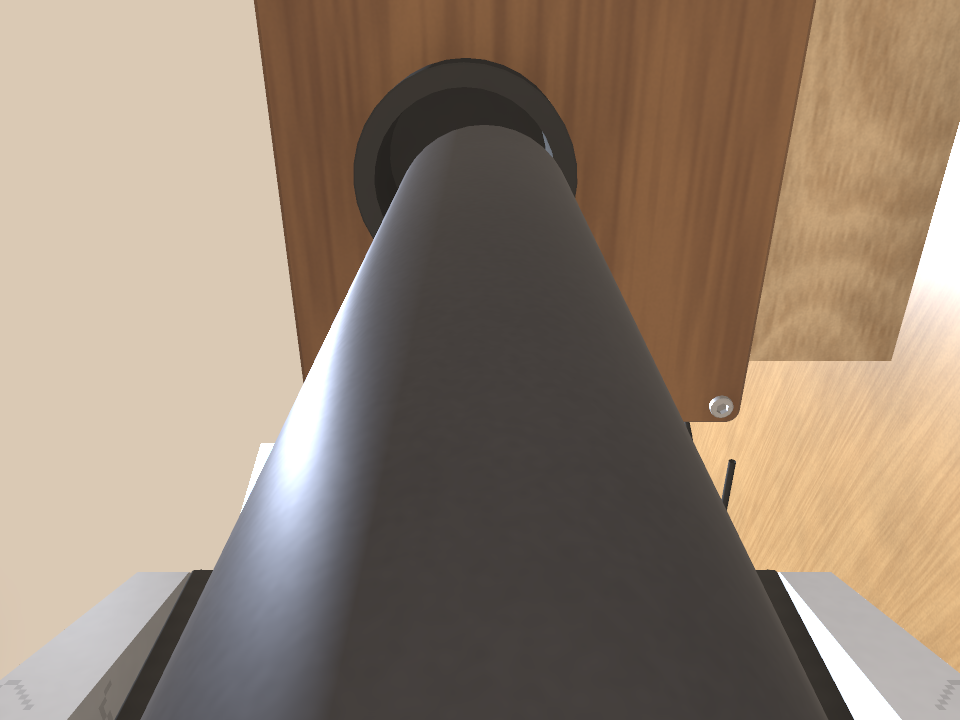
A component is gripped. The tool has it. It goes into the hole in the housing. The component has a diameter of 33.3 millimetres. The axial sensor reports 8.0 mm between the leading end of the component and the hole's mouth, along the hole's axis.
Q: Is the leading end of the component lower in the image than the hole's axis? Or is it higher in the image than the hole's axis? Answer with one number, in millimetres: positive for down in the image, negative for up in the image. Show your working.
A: Tip at (484, 215), hole at (465, 183)
Gap along the axis ≈ 8.0 mm
Pushed straight in, it lands at (484, 205)
Its miss has a component of 21.6 px down in the image
Scale that way ≈ 5.0 px/mm
Offset = 21.6 / 5.0 = 4.3 mm
Answer: +4.3
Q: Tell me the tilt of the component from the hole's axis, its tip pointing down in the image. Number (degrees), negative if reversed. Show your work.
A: Tip at (484, 215)
50 mm back along its center line: (484, 319)
If it were straight, that would be at (484, 319)
The difference has a component of 0.0 px down in the image
At about 7.27 px/mm, that's 0.0 / 7.27 = 0.0 mm
Its tail end leans asin(0.0 / 50) = 0° that way
Answer: 0
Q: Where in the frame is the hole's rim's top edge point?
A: (464, 87)
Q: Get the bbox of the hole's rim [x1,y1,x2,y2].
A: [374, 88, 555, 269]
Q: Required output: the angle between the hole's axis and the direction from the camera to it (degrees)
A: 12
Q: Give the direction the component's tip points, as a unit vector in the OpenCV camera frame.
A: [0.00, -0.44, 0.90]
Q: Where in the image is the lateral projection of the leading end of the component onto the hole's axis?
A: (464, 193)
